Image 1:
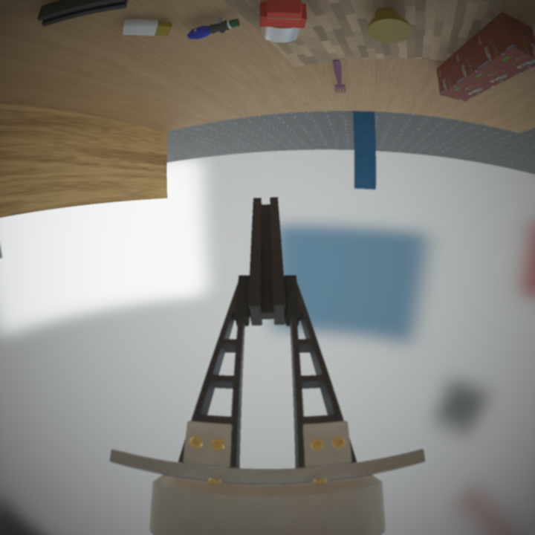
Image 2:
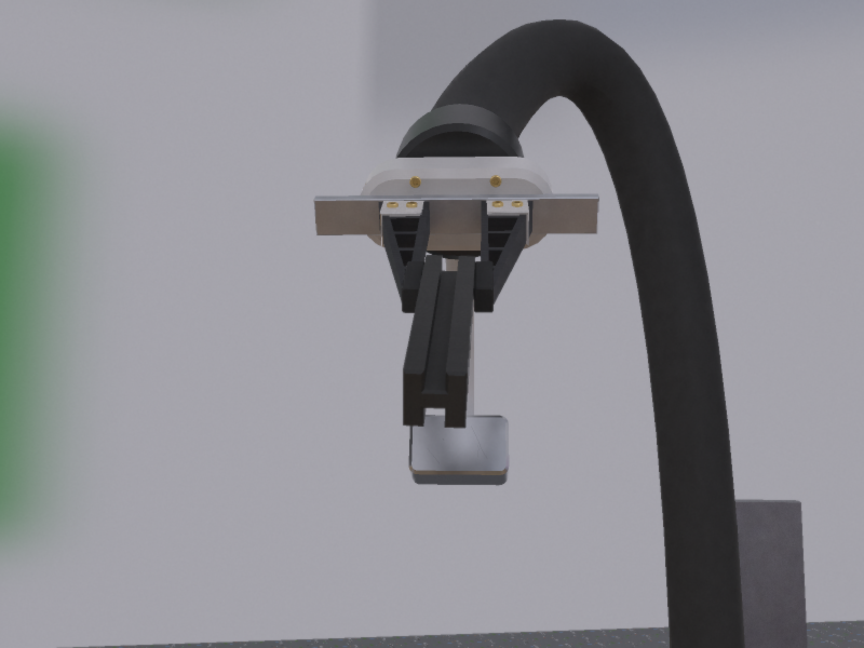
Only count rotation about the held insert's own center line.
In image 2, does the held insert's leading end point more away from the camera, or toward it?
Toward
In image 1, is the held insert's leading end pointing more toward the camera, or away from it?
Away
